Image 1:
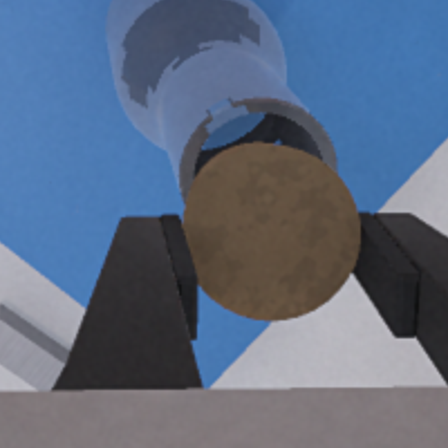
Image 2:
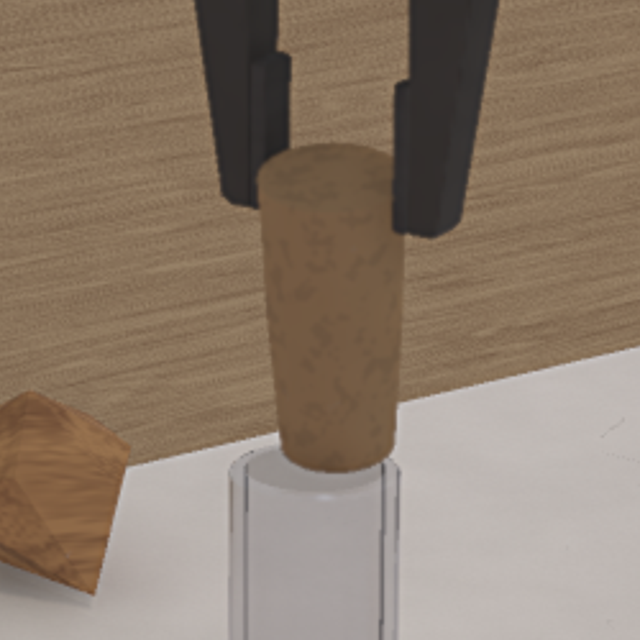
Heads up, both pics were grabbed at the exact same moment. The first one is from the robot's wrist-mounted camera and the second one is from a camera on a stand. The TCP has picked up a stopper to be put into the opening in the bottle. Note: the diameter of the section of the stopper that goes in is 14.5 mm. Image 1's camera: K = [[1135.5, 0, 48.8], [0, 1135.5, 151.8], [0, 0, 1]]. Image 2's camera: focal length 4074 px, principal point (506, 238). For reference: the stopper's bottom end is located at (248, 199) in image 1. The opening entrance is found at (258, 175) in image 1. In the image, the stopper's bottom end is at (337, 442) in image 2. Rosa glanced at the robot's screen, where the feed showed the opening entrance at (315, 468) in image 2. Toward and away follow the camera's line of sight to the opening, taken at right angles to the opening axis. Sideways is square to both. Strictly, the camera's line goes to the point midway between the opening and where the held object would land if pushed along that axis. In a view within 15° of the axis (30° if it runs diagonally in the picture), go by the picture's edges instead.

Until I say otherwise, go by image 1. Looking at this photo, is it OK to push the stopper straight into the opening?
Not yet. Tilt the stopper's rear end 13° away from the camera, pivoting on its leading end. Shift the stopper 2.4 mm right and 1.1 mm towards the camera. Then slide it straight in.
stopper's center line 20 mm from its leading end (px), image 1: (260, 218)
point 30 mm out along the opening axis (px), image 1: (310, 267)
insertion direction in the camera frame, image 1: [0.02, -0.26, 0.97]
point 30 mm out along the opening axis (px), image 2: (317, 200)
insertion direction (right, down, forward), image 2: [-0.02, 0.96, 0.27]
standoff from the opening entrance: 2.6 mm
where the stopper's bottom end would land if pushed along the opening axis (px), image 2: (337, 465)
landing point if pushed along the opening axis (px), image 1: (244, 192)
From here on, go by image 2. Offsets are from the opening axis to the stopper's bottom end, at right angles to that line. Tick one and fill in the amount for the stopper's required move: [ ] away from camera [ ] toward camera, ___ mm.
Toward camera, 1.0 mm
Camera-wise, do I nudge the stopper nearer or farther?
nearer
